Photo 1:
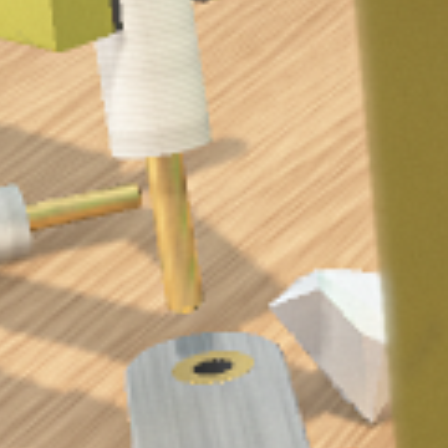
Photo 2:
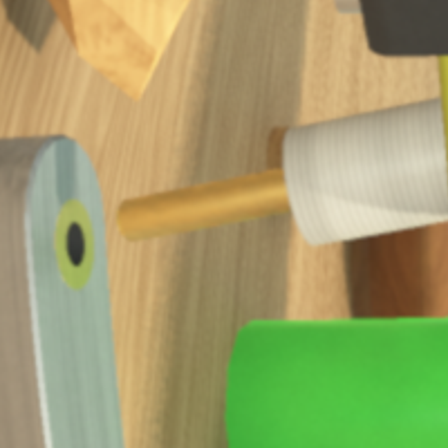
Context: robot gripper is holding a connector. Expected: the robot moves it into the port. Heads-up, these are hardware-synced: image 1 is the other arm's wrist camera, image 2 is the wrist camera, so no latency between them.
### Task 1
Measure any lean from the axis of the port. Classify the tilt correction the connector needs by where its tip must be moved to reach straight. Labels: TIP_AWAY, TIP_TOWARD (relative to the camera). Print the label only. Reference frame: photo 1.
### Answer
TIP_AWAY

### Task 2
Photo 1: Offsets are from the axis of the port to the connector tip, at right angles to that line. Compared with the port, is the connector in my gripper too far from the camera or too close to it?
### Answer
It's too far from the camera.

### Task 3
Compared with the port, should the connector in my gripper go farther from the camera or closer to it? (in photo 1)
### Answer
It should go closer to the camera.

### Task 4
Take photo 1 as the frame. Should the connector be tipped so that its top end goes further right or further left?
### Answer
right

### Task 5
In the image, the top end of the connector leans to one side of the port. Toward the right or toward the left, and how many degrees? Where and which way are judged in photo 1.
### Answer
Toward the left, 2°
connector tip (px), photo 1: (186, 309)
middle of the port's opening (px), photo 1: (213, 367)
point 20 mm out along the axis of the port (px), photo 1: (193, 192)
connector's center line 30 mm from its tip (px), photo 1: (145, 36)
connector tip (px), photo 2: (123, 221)
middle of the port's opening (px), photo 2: (75, 244)
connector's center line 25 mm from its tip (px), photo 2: (378, 171)
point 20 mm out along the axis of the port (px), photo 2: (269, 237)
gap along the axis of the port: 6.2 mm
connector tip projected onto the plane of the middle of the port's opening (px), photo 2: (64, 224)
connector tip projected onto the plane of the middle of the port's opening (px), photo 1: (192, 363)

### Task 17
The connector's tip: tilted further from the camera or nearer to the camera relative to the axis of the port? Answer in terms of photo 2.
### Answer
further
